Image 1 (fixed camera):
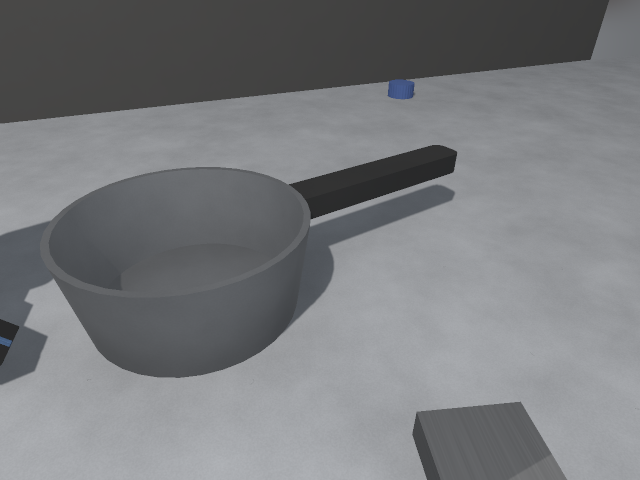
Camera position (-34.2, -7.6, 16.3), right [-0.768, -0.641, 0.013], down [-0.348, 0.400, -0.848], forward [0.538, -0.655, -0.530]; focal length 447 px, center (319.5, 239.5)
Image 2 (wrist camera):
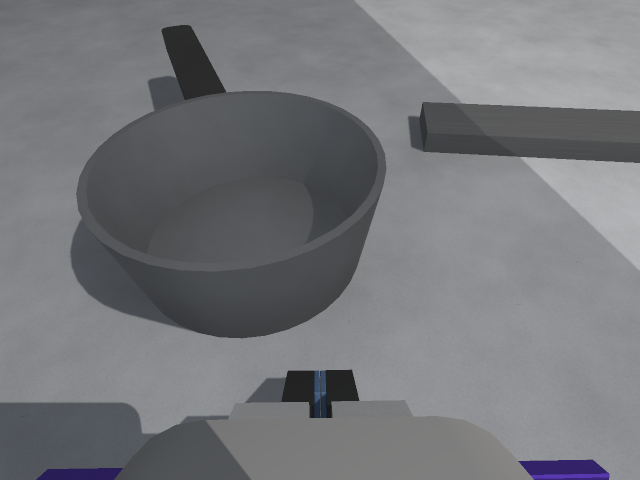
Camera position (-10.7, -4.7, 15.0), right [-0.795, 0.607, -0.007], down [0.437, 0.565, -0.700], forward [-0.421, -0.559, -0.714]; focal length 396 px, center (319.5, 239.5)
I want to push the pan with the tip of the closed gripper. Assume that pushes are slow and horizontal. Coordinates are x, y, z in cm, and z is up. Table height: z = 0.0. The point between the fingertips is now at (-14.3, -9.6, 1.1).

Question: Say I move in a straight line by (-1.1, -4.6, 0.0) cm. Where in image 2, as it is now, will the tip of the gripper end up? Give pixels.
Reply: (275, 291)

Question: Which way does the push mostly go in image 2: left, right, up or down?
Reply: up

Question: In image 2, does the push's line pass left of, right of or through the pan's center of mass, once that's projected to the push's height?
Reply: Through it

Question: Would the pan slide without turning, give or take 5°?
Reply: Yes.
